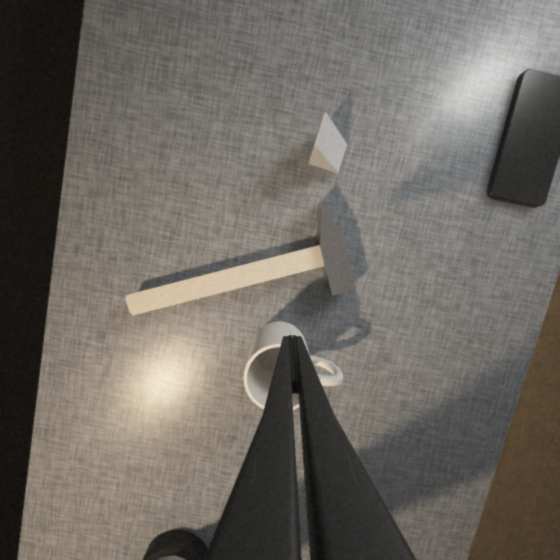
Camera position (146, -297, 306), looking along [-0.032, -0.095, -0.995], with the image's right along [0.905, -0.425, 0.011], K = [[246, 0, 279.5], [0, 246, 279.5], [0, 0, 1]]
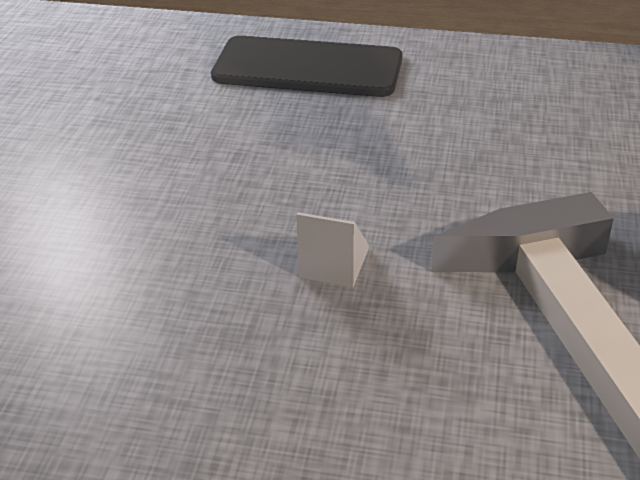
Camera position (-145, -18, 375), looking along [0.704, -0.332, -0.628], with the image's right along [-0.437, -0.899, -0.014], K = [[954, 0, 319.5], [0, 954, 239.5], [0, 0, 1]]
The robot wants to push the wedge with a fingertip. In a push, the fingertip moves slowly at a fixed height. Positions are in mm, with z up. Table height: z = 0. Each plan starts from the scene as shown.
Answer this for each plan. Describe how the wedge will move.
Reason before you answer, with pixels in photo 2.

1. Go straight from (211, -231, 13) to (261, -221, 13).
Center of mass: (331, 247)
Path: (391, 277) to (336, 233)
Looking along the push, its line passes 13 mm right of the center of mass.
Pushing on the right turns it counterclockwise.
Answer: It slides, and turns counterclockwise by about 45° (seen from above).

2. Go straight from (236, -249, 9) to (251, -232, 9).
Center of mass: (331, 247)
Path: (397, 249) to (361, 243)
Looking along the push, its line passes 17 mm right of the center of mass.
Pushing on the right turns it counterclockwise.
Answer: It slides, and turns counterclockwise by about 15° (seen from above).
